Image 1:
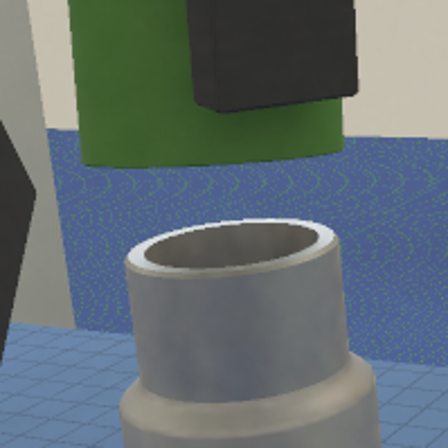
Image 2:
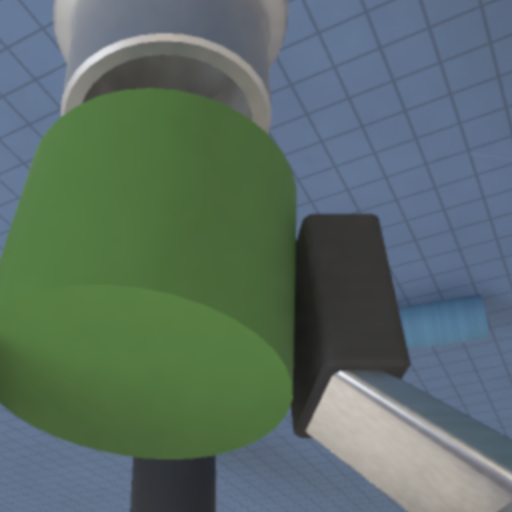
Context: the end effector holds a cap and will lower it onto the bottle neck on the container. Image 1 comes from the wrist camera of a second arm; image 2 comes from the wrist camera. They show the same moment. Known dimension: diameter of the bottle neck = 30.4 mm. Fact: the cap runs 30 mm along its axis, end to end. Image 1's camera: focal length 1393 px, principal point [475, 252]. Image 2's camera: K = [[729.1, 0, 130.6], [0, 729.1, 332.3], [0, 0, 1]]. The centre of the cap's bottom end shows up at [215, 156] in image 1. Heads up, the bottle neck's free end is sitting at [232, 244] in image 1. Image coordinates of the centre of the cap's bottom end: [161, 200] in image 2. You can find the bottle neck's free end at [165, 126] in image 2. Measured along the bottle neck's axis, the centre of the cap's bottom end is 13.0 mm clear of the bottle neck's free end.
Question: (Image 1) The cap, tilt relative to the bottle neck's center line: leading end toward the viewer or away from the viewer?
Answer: toward

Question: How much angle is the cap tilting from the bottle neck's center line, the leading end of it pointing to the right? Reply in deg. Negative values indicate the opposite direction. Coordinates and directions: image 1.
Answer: -2

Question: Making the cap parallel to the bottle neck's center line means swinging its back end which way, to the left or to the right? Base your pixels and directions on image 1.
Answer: left

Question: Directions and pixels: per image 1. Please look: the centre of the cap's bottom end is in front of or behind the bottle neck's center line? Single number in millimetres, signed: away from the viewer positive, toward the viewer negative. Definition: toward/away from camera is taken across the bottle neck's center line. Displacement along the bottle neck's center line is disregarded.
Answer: 0
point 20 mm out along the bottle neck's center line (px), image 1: [216, 105]
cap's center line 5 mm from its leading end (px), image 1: [212, 120]
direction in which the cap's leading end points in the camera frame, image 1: [0.04, 0.99, 0.14]
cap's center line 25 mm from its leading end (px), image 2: [135, 350]
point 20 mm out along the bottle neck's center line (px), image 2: [160, 236]
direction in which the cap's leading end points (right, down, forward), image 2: [0.15, -0.81, 0.57]
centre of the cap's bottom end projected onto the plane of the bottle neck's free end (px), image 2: [164, 131]
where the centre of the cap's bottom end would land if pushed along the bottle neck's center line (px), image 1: [225, 245]

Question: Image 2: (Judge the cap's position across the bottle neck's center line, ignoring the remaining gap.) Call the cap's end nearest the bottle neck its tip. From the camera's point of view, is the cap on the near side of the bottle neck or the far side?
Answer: The far side.
